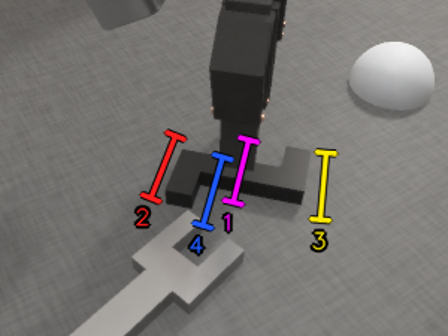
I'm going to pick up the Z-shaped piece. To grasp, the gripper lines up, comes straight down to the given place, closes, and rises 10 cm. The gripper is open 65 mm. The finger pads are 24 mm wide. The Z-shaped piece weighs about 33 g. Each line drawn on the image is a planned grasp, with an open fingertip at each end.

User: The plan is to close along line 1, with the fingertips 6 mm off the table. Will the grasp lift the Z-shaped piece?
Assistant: Yes.
